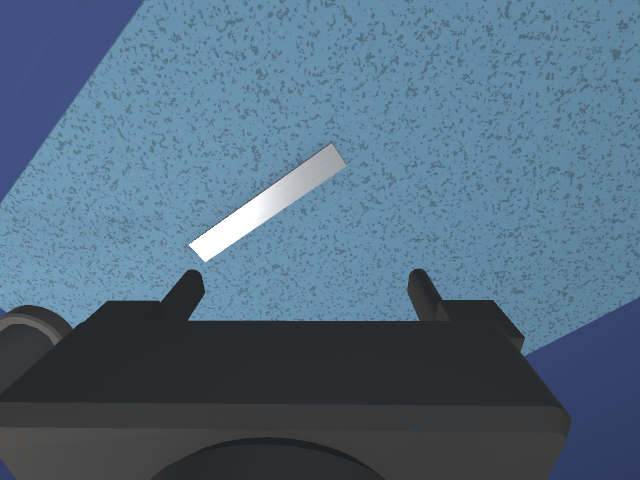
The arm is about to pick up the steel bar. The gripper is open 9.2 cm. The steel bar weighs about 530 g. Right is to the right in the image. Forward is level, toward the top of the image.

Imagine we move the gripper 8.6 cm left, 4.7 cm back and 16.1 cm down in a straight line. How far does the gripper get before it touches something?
All the way
